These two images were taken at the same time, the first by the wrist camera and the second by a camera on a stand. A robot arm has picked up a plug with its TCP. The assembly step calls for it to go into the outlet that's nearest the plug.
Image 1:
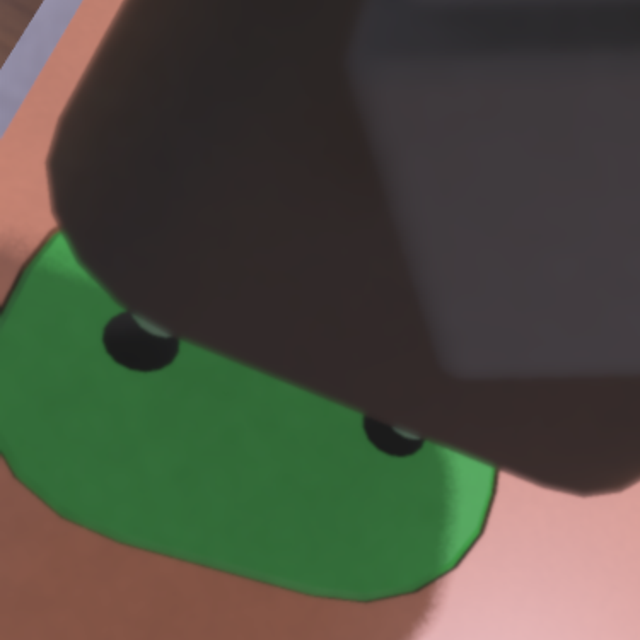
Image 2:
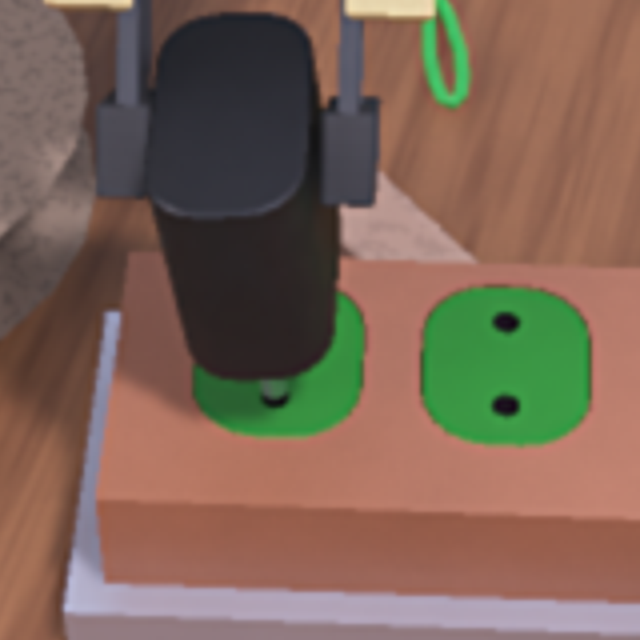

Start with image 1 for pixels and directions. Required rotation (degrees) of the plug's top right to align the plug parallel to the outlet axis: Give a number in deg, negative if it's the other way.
-7
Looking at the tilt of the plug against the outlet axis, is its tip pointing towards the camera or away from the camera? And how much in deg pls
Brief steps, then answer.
Tip at (290, 364)
10 mm back along its center line: (353, 304)
If it were straight, that would be at (343, 286)
The difference has a component of 8.4 px towards the camera
At about 11.62 px/mm, that's 8.4 / 11.62 = 0.7 mm
Its top leans asin(0.7 / 10) = 4° that way, so its tip points away from the camera
Final answer: 4° away
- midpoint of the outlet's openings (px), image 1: (273, 385)
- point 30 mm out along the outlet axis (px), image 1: (448, 123)
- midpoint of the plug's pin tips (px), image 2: (278, 344)
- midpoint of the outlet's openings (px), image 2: (279, 355)
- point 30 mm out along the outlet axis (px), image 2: (276, 236)
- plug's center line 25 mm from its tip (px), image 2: (260, 256)
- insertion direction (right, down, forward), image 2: [-0.01, 0.68, 0.74]
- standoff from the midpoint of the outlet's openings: 3.1 mm
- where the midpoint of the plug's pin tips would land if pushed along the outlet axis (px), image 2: (279, 356)
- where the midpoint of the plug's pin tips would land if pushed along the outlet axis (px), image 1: (275, 386)
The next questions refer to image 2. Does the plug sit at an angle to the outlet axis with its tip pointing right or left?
right
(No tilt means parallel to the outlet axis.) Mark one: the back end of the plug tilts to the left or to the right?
left
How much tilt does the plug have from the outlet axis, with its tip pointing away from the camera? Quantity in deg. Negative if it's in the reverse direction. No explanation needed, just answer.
+5
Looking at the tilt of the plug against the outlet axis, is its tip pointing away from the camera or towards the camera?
away
